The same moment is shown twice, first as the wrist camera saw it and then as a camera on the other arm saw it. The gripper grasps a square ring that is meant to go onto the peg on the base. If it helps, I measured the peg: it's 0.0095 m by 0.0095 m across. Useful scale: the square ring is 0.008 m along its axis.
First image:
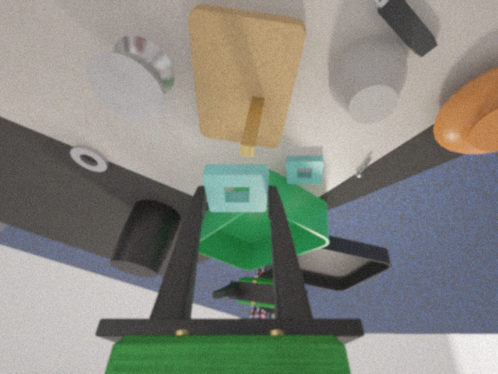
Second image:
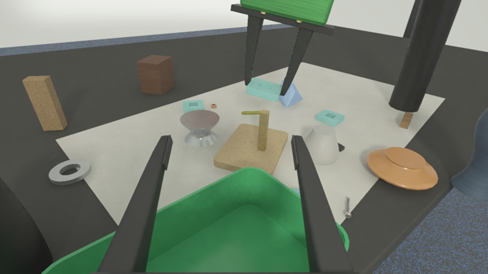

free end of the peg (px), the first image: (246,151)
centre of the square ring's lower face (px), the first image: (237,184)
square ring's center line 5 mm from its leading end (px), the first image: (237,190)
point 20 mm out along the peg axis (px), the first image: (241,174)
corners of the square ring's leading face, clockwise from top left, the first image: (203,163), (268,163), (265,201), (211,201)
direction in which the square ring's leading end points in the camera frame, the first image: [0.00, -0.78, 0.62]
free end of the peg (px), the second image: (264,111)
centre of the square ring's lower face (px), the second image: (264,92)
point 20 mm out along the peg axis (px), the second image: (266,95)
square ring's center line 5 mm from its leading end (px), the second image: (265,88)
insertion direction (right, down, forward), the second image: [-0.03, 0.85, 0.52]
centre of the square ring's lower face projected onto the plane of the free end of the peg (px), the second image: (262,112)
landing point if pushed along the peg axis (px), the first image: (244,154)
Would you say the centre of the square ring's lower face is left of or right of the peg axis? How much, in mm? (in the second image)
left, 2.5 mm
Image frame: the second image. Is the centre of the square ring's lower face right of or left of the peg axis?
left
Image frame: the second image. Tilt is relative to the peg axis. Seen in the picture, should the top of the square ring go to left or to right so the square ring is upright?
left
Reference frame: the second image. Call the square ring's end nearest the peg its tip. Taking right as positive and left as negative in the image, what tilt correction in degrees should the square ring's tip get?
9°
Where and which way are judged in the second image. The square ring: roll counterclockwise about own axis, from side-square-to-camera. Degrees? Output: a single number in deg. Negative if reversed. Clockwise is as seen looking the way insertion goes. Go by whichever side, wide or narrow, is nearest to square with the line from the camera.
-7
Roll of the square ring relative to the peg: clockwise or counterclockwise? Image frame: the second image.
counterclockwise
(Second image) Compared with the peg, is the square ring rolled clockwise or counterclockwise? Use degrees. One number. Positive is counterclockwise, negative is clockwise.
5
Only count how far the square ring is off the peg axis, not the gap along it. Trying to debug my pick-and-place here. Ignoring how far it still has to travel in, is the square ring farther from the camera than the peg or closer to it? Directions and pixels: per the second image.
Closer
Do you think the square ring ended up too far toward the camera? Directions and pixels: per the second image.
Yes
